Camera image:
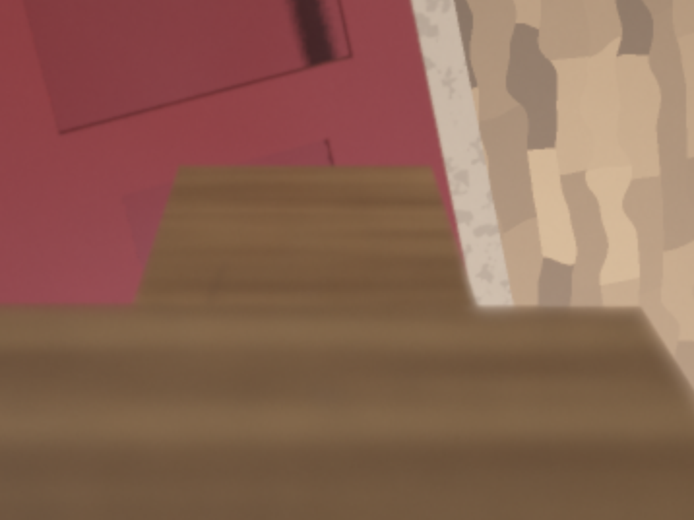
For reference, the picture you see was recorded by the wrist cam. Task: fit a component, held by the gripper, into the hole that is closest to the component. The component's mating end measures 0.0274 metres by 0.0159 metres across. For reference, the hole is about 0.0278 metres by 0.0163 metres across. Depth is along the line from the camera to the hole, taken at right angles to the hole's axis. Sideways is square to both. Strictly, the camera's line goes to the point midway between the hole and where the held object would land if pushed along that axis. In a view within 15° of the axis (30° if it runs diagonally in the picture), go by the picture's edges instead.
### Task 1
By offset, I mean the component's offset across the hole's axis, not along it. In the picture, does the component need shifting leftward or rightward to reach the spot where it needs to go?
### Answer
It needs shifting leftward.
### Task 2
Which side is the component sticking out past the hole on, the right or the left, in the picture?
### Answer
right
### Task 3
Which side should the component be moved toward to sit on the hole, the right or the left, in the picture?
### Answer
left
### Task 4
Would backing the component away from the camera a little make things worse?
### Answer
No
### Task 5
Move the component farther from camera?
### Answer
Yes
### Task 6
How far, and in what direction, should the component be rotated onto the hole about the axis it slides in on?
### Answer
12 degrees counterclockwise
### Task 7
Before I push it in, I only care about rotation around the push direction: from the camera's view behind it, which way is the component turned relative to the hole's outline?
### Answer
Clockwise
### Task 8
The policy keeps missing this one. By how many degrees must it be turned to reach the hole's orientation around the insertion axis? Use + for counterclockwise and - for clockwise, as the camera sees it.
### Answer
12°
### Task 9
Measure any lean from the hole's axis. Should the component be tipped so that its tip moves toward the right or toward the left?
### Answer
Its tip should move toward the left.
